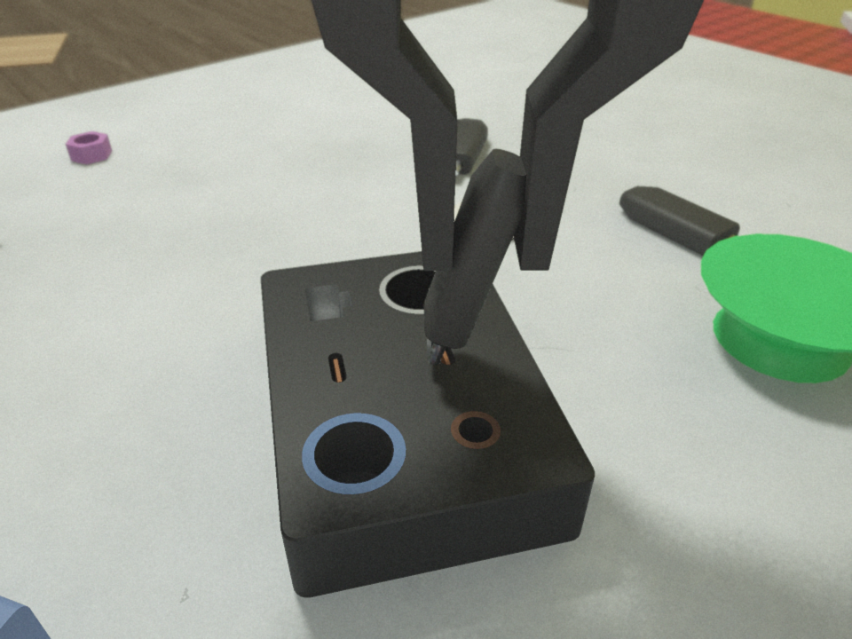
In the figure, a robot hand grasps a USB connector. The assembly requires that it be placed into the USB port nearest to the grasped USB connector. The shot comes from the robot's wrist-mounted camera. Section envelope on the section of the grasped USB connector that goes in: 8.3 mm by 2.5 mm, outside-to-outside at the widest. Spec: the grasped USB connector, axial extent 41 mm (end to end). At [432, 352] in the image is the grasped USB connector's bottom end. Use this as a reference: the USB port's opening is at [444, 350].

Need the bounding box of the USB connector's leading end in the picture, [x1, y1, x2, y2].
[426, 339, 439, 366]

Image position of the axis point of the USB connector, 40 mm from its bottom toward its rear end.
[506, 167]

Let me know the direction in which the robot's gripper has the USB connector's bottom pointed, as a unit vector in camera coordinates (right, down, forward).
[-0.29, 0.78, 0.55]

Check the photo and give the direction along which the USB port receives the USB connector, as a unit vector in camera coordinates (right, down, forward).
[0.00, 0.79, 0.61]

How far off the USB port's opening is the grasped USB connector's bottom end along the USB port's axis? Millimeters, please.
3.0 mm

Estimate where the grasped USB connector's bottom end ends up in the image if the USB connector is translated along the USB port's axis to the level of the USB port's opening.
[432, 363]

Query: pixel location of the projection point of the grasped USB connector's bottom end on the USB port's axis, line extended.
[444, 339]

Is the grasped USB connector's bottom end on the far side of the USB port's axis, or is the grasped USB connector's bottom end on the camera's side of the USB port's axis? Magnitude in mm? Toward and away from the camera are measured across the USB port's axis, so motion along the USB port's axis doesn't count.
Camera's side, 4.0 mm

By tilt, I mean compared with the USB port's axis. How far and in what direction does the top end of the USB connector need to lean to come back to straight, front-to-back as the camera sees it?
3.6° toward the camera

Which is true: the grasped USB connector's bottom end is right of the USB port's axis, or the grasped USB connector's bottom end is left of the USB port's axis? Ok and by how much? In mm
Left, 2.3 mm

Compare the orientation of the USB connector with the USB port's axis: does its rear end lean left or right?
Right

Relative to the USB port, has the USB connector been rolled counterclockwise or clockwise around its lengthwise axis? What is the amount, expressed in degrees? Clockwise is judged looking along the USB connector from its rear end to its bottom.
Clockwise, 13.2°

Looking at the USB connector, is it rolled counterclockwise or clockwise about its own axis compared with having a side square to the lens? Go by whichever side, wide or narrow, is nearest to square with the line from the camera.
Counterclockwise
